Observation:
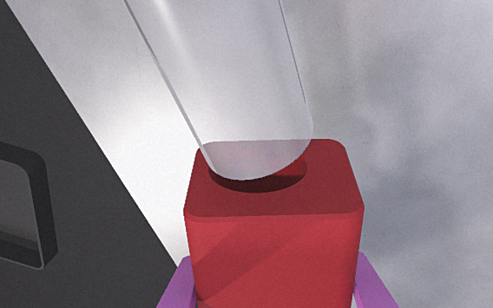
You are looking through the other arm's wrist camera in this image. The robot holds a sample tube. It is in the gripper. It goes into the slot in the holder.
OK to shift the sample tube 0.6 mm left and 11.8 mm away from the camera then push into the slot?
Not yet. Swing the sample tube's back end 16° right and 14° away from the camera, pivoting on its tip. Then make that move, and push it straight in.
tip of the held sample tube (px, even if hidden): (259, 141)
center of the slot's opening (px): (257, 167)
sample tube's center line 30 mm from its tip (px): (214, 24)
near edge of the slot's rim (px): (258, 193)
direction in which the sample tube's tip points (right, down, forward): [0.28, 0.56, 0.78]
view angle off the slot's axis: 62°
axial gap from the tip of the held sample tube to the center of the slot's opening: 13.2 mm
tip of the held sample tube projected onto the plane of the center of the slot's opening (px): (260, 188)
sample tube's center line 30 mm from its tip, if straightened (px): (254, 4)
